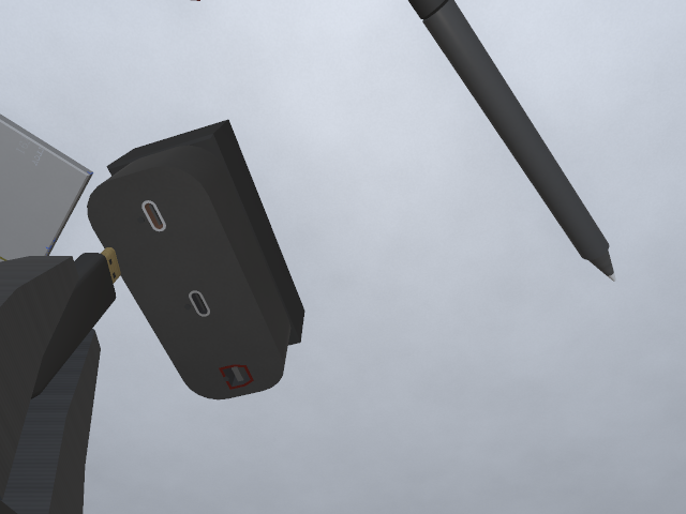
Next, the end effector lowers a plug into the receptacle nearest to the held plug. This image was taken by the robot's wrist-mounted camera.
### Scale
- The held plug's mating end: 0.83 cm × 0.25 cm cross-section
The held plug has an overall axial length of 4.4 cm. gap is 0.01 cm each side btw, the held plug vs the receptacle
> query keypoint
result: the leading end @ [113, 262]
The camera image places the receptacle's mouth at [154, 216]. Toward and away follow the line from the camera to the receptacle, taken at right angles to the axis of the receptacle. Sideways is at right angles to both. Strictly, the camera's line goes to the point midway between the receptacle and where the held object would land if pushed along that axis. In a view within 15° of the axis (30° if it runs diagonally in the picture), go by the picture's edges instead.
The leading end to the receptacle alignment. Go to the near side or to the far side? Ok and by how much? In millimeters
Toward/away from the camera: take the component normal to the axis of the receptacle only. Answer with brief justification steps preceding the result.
Leading end at [113, 262], receptacle at [154, 216]
Gap along the axis ≈ 29.3 mm
Pushed straight in, it lands at [156, 215]
Its miss has a component of 2.4 px to the near side
Scale that way ≈ 2.93 px/mm
Offset = 2.4 / 2.93 = 0.8 mm
So: 0.8 mm to the far side
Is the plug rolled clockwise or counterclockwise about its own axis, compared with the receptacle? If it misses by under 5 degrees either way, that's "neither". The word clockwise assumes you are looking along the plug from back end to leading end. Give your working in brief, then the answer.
Across its leading end, its midline runs from [109, 246] to [117, 276]
Matched to the receptacle, that would run from [104, 247] to [121, 276]
So it's rolled about 16° clockwise
So: Clockwise
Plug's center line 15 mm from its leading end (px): [82, 295]
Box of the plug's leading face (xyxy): [105, 246, 121, 276]
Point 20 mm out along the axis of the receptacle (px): [126, 246]
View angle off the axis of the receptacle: 31 degrees
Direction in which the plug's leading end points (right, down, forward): [0.00, -0.47, 0.88]
